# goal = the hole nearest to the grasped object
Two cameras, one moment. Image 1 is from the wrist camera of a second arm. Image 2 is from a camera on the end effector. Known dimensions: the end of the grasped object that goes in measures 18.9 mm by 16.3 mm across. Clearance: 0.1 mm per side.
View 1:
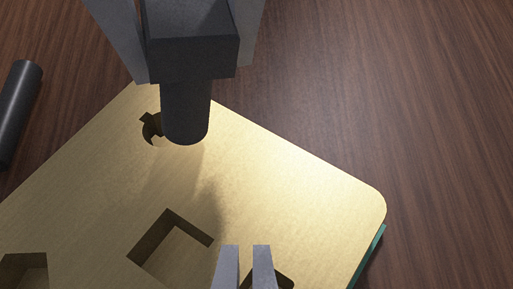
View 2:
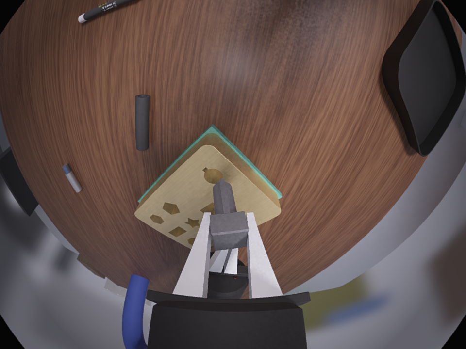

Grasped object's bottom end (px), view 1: [185, 126]
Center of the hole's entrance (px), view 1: [164, 128]
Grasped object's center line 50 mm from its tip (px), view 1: [187, 11]
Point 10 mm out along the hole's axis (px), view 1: [158, 112]
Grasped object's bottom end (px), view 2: [222, 188]
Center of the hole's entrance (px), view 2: [213, 176]
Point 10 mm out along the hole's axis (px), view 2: [211, 183]
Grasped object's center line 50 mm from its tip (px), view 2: [230, 240]
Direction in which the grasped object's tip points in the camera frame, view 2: [-0.15, -0.61, 0.78]
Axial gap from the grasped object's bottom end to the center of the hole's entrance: 8 mm
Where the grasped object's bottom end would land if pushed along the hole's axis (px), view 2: [222, 182]
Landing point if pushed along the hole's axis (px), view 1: [188, 139]
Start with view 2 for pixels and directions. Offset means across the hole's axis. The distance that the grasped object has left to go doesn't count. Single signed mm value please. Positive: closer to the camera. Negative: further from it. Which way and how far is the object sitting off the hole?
-6
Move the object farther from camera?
No
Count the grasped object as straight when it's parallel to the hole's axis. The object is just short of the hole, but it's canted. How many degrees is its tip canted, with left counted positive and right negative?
+10°
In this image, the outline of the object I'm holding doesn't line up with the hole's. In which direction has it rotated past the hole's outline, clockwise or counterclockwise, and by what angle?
Clockwise, 42°.
